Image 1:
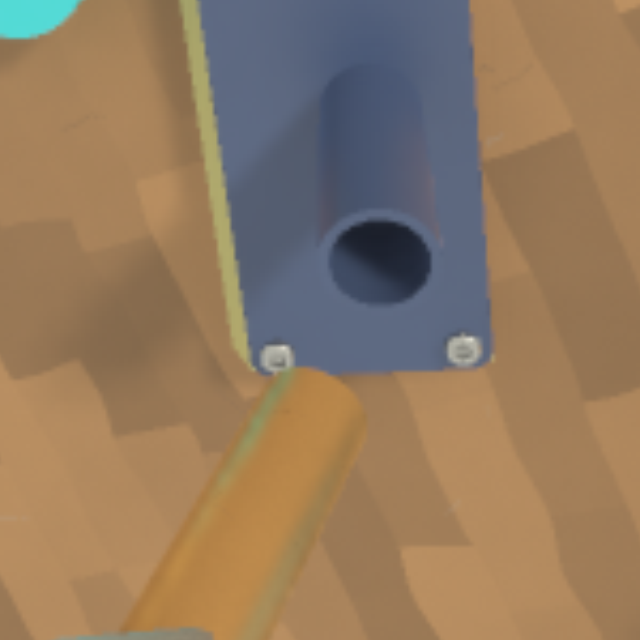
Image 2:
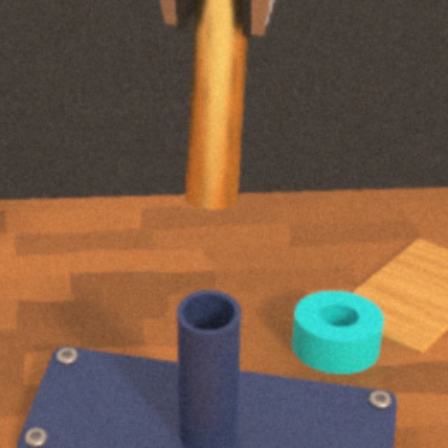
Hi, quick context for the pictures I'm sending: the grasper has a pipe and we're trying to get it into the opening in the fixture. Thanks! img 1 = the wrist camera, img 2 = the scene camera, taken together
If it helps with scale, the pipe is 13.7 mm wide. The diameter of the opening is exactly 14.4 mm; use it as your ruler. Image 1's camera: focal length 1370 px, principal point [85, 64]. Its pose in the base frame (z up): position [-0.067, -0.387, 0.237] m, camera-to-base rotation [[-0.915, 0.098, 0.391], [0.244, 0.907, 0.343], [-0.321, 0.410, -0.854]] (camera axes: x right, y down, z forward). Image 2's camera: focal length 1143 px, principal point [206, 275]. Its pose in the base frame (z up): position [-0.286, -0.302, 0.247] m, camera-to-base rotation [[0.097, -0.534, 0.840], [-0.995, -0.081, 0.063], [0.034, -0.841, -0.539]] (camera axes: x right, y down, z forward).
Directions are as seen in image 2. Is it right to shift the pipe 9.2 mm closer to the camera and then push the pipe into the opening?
Not yet. Tilt the pipe's tail end 3° left and 18° closer to the camera, pivoting on its tip. Then make that move, and slide it straight in.

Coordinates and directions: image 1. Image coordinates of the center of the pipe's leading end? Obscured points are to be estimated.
[313, 413]

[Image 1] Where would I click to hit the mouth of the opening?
[379, 263]

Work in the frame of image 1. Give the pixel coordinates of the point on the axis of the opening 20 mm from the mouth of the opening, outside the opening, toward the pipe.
[384, 345]

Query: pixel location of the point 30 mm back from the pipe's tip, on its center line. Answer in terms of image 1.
[221, 586]

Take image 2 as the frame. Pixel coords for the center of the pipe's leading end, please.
[211, 200]

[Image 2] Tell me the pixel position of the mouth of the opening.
[209, 311]

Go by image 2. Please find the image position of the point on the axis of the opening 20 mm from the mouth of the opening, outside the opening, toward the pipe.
[209, 257]

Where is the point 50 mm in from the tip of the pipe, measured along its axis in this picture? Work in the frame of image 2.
[222, 8]

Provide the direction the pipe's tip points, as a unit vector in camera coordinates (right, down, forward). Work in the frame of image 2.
[-0.05, 0.91, 0.40]

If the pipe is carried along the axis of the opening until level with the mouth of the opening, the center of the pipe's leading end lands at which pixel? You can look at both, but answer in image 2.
[210, 289]

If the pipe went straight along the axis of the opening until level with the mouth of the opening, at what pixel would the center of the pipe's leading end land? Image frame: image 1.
[316, 274]
